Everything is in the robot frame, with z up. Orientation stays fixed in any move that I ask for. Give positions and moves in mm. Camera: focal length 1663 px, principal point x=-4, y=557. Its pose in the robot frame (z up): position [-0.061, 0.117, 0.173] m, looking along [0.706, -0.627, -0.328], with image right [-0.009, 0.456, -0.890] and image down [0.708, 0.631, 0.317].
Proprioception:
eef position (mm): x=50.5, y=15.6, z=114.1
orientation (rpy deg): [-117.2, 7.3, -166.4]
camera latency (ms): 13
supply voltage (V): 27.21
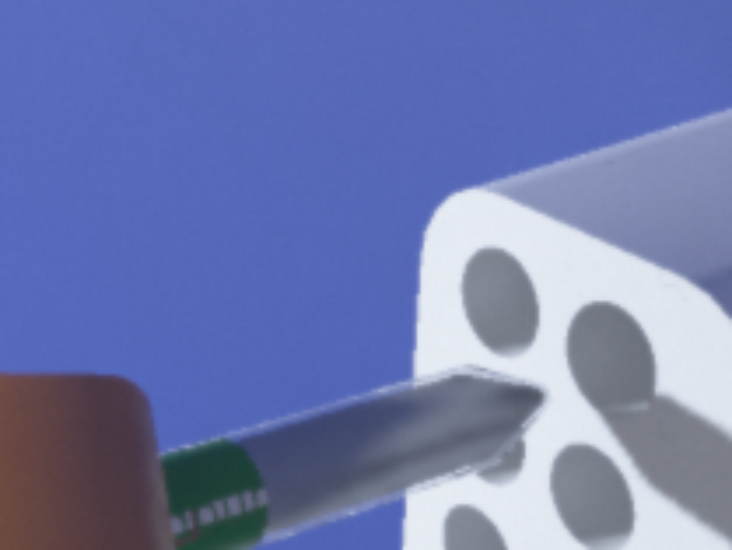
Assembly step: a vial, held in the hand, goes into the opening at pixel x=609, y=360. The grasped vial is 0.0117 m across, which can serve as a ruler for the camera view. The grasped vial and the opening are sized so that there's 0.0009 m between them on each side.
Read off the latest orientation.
[-117.2, 7.3, -166.4]
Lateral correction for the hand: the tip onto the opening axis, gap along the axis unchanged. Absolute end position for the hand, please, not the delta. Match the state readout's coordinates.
x=44.9, y=19.0, z=114.1
